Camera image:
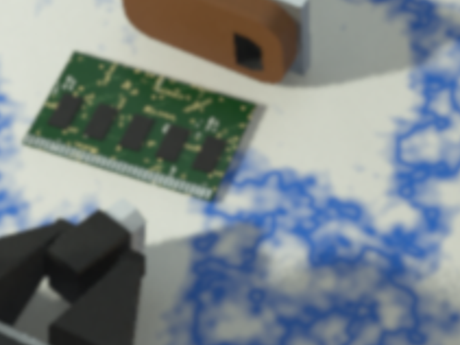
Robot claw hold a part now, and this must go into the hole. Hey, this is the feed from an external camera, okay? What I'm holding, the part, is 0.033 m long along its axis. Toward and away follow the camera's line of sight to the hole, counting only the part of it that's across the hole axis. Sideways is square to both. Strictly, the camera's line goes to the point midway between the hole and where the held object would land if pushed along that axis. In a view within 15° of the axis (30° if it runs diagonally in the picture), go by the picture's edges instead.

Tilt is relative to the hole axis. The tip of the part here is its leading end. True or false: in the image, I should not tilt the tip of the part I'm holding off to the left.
False
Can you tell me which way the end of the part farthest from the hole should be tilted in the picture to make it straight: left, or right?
Right
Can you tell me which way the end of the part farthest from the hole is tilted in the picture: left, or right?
Left
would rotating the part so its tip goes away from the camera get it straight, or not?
no
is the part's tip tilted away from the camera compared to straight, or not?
yes
